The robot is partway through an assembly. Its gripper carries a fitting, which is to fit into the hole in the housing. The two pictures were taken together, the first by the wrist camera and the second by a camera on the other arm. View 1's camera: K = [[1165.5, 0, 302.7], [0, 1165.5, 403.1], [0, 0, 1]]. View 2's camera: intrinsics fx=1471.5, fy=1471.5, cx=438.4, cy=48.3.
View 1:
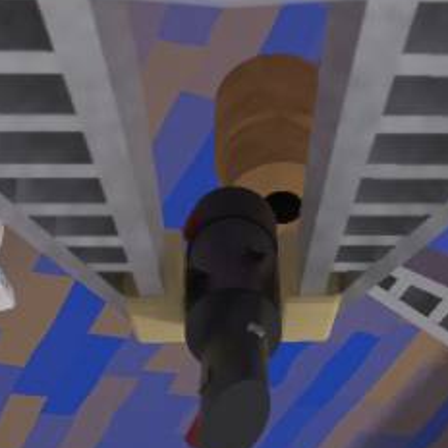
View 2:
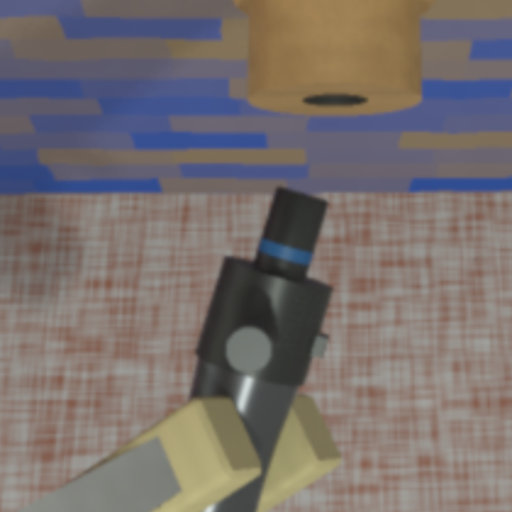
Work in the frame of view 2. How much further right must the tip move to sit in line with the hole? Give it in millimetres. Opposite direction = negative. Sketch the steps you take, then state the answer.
Tip at (303,193), hole at (335,100)
Gap along the axis ≈ 7.4 mm
Pushed straight in, it lands at (303,118)
Its miss has a component of 31.9 px left
Scale that way ≈ 10.52 px/mm
Offset = 31.9 / 10.52 = 3.0 mm
Answer: 3.0
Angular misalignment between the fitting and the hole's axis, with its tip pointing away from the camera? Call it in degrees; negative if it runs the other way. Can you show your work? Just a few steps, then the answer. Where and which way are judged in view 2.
If it were straight, the fitting would be seen about 83° from end-on
It's seen about 92° from end-on
Its rear end leans 92 - 83 = 9° away from the camera, so its tip points towards the camera
Answer: -9
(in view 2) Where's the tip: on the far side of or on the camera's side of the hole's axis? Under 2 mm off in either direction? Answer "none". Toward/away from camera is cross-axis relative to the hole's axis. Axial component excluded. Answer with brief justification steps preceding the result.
View 2: tip at (303,193), hole at (335,100)
View 1: tip at (232,204), hole at (281,207)
Let g be the gap along the axis, d the offset away from view 2's camera, and s the offset to the right in view 2
s ≈ -3.0 mm
In view 2 it looks 9.0 mm out along the axis: 0.98 g + 0.19 d = 9.0
In view 1 it looks -6.5 mm across the axis (right is positive): -0.86 d - 0.51 s = -6.5
Solving: g = 7.4 mm, d = 9.3 mm
Answer: far side
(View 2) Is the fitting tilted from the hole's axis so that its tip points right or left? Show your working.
Tip at (303,193)
20 mm back along its center line: (241,394)
If it were straight, that would be at (302,405)
The difference has a component of 61.9 px left
At about 10.58 px/mm, that's 61.9 / 10.58 = 5.9 mm
Its rear end leans asin(5.9 / 20) = 17° that way, so its tip points right
Answer: right
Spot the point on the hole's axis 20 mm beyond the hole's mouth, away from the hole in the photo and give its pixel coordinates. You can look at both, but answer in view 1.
(287,309)
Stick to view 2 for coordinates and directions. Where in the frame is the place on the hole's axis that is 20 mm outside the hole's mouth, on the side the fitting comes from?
(335,320)
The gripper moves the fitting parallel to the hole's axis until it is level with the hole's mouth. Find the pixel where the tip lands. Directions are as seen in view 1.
(232,168)
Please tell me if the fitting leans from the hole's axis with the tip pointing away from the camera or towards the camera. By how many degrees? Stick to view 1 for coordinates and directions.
19° away
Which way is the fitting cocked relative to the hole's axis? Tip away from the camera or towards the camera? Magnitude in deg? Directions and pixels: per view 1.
19° away
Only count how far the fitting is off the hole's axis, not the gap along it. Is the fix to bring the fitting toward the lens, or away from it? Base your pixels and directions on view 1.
Away from the lens, 7.2 mm.
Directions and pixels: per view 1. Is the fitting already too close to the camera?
Yes
